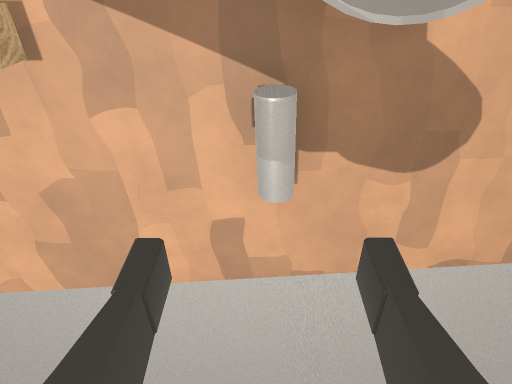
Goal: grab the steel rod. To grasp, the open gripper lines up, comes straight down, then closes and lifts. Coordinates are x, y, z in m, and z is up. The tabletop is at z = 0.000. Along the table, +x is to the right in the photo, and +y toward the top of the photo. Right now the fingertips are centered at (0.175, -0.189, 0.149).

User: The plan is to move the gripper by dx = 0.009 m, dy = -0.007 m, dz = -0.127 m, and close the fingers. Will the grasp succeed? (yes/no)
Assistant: no

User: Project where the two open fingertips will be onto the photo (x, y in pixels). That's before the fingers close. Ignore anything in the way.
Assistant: (227, 127) and (325, 126)

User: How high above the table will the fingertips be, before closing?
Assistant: 0.022 m

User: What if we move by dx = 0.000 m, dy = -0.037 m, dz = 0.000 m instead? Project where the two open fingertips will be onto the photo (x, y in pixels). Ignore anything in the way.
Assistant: (181, 326) and (342, 326)

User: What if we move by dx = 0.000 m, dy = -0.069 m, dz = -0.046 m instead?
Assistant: (204, 288) and (318, 288)

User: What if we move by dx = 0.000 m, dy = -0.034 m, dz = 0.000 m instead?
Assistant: (180, 320) and (344, 321)

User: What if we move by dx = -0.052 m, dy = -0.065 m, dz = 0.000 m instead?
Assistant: (73, 362) and (216, 363)

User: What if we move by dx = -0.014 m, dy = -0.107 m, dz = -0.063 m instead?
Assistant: (191, 305) and (287, 306)

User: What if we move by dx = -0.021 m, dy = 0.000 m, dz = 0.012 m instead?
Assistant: (90, 287) and (298, 287)

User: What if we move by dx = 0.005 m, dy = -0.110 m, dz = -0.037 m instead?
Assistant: (216, 344) and (321, 344)
